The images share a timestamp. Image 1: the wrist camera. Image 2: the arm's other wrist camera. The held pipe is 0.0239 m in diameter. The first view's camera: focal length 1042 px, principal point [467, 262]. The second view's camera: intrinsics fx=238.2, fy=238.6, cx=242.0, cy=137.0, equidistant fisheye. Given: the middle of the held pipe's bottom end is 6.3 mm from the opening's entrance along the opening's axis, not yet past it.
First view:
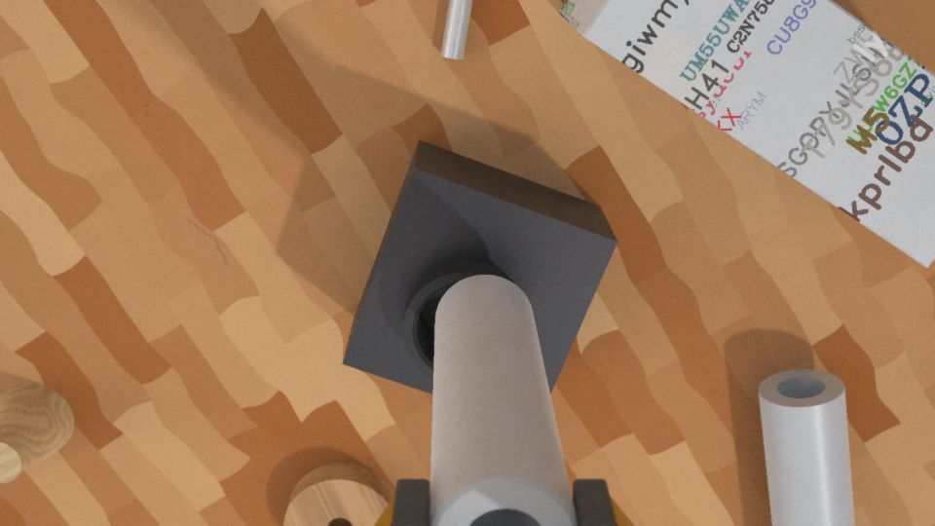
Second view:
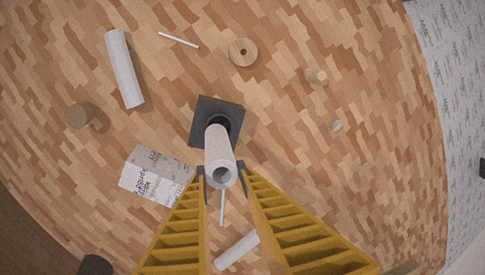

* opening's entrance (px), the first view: [465, 331]
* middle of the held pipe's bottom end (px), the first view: [484, 320]
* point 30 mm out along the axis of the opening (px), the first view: [466, 382]
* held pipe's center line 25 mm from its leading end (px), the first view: [488, 363]
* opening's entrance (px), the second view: [219, 127]
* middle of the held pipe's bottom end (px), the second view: [215, 134]
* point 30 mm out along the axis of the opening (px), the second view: [221, 136]
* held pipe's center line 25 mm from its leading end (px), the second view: [217, 142]
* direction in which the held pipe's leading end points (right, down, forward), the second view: [-0.15, -0.31, 0.94]
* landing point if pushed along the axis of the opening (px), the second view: [215, 132]
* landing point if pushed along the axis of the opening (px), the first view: [483, 311]
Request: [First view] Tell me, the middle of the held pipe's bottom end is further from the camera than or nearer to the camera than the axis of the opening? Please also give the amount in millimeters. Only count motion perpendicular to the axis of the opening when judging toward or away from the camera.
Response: 5.2 mm nearer
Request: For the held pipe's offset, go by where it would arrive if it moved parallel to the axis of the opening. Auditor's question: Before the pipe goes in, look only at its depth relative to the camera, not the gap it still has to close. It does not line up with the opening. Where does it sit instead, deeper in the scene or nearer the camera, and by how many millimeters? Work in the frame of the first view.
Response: Nearer the camera, 5.2 mm
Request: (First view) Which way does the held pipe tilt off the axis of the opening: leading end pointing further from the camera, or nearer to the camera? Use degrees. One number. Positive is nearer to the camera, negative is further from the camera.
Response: 0
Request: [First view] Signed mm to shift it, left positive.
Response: 4.8 mm
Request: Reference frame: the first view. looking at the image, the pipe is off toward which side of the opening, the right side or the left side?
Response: the right side
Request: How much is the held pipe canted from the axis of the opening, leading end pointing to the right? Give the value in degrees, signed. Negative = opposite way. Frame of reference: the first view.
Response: -1
